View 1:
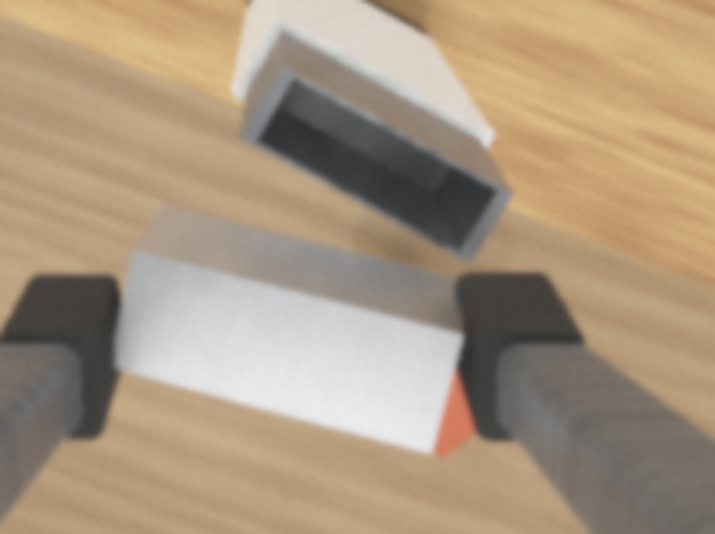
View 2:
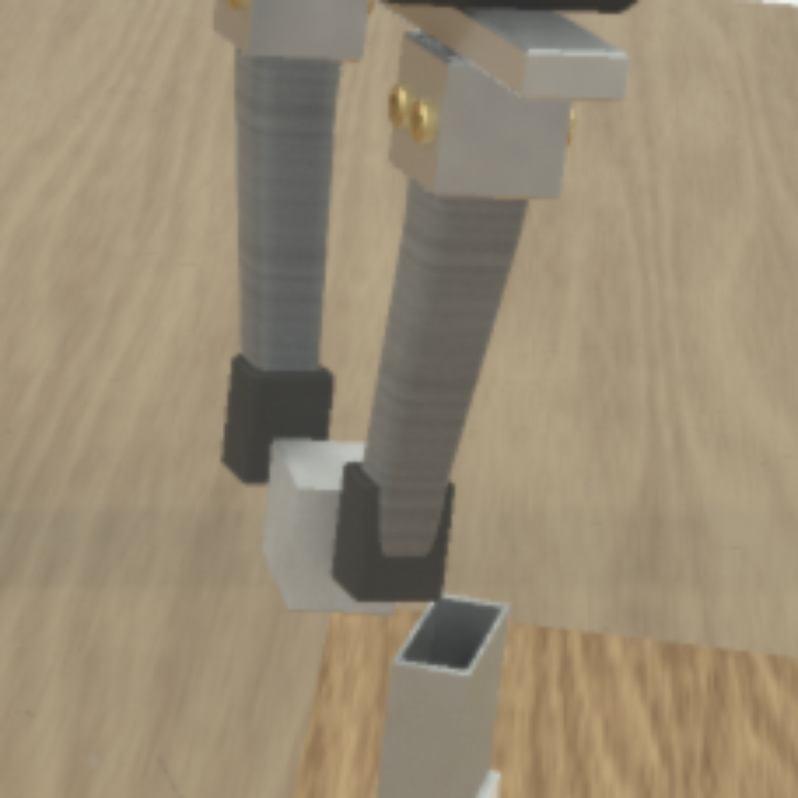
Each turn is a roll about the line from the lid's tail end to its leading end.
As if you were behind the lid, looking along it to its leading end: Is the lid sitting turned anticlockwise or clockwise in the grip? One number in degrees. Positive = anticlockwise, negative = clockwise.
-13
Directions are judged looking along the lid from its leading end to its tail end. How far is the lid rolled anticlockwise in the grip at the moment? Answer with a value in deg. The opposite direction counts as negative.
+13
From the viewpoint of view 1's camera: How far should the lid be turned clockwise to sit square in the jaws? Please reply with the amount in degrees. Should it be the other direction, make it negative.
-13
